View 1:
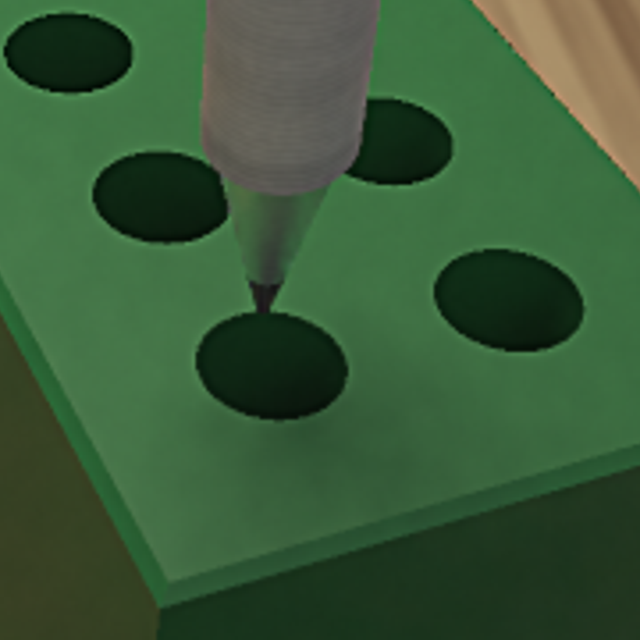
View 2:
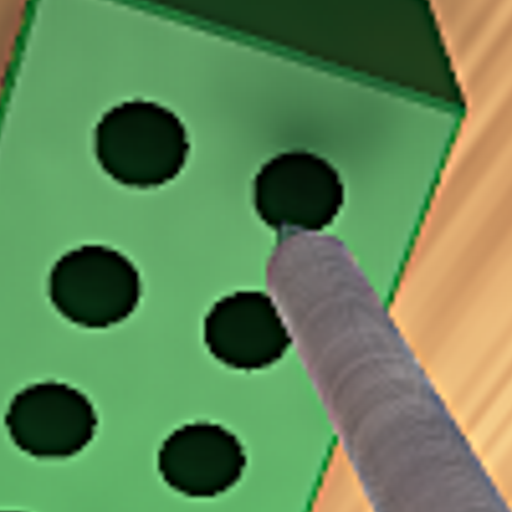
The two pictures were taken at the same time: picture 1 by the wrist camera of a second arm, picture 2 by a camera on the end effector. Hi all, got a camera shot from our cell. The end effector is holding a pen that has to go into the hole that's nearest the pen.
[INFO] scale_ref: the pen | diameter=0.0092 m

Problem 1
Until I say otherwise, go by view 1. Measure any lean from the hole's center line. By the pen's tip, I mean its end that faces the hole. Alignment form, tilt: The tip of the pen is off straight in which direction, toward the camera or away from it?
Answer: The tip is off straight by 8° away from the camera.

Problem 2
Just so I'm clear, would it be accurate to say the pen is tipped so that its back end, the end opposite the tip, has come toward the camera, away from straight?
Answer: Yes

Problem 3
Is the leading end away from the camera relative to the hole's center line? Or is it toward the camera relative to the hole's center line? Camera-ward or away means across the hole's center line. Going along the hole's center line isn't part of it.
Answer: Away

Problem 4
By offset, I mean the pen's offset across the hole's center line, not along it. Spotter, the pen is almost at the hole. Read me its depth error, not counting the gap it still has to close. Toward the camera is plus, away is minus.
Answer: -3.1 mm

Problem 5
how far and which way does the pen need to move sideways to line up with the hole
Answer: 1.1 mm right

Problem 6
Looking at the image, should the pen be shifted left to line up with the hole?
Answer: No

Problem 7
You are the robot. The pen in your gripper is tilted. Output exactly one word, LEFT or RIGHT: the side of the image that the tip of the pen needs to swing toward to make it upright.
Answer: LEFT

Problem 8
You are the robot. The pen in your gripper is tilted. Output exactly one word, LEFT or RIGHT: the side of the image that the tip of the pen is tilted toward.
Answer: RIGHT
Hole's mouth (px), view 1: (271, 364)
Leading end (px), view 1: (263, 308)
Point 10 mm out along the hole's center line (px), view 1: (289, 250)
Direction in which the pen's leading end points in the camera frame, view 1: [0.08, 0.57, 0.82]
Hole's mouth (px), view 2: (297, 193)
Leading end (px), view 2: (283, 224)
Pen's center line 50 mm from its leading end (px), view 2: (380, 402)
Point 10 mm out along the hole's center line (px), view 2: (302, 228)
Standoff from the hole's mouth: 1.9 mm
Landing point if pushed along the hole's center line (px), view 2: (282, 217)
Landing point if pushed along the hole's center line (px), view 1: (259, 329)
